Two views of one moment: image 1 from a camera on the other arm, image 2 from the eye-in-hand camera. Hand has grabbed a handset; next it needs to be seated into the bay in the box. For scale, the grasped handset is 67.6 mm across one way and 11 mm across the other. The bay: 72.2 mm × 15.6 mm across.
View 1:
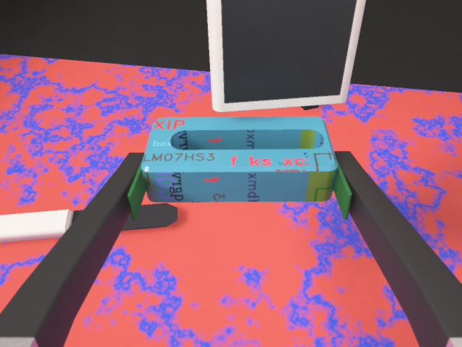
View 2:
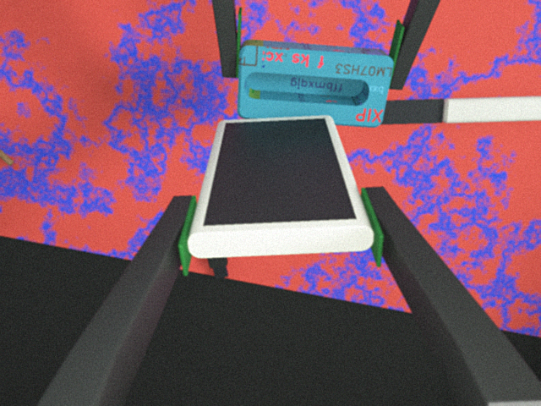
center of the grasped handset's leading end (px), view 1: [279, 102]
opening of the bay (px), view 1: [246, 139]
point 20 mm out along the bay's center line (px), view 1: [247, 102]
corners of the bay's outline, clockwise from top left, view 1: [172, 130], [320, 129], [326, 148], [168, 150]
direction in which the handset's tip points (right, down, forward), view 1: [0.02, 0.76, 0.65]
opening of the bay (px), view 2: [307, 89]
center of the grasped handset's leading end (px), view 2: [275, 126]
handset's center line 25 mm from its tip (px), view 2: [276, 142]
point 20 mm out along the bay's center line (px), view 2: [309, 99]
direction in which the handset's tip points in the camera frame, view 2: [-0.01, -0.49, 0.87]
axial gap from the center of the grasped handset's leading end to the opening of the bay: 7 mm
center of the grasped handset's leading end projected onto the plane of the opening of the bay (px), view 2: [275, 122]
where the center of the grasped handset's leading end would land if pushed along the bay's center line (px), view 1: [278, 114]
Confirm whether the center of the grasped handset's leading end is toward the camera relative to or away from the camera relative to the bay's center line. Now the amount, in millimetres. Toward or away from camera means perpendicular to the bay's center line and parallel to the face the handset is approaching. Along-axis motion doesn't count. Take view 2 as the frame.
17 mm away
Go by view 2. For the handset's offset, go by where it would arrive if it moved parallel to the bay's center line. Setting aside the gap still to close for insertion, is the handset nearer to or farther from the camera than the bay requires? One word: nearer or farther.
farther
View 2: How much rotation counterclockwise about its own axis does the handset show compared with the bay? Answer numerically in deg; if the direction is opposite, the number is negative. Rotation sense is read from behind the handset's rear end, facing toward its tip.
+7
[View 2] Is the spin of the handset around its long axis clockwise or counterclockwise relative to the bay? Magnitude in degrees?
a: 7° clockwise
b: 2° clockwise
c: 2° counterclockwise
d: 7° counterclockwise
d
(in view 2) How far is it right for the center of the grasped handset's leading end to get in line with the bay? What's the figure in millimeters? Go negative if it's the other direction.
+21
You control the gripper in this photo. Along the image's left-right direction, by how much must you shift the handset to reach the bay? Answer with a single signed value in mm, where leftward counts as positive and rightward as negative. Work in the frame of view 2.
-21 mm
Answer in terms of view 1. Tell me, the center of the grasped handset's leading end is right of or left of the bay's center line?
right
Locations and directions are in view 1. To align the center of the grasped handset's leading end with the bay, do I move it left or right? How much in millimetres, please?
15 mm left
